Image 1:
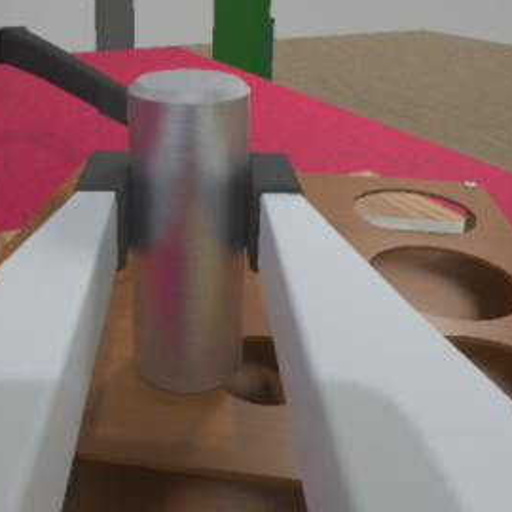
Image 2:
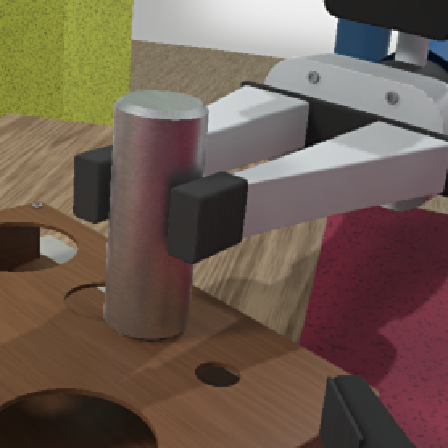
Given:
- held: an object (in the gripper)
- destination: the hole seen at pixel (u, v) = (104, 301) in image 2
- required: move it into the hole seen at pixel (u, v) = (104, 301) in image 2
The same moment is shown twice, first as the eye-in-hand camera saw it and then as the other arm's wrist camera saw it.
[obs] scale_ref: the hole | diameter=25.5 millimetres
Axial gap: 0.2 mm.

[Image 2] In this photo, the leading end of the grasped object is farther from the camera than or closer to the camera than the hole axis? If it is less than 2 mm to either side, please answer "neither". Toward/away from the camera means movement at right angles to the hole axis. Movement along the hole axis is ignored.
Closer

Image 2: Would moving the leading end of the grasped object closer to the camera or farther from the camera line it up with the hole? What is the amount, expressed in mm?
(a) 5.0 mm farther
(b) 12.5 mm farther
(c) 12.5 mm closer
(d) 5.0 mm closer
b

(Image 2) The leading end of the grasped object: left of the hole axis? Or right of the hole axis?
Right

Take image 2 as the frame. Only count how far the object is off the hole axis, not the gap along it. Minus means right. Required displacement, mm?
12.9 mm
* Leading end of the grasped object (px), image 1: (187, 362)
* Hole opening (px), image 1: (264, 367)
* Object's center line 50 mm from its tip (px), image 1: (188, 162)
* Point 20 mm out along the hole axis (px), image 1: (268, 291)
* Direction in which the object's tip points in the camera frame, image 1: [0.00, 0.96, 0.28]
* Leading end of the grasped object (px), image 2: (145, 322)
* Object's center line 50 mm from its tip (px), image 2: (158, 163)
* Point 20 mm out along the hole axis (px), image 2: (107, 242)
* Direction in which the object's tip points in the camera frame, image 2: [-0.04, 0.87, 0.48]
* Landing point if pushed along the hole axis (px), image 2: (145, 323)
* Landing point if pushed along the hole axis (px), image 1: (187, 363)
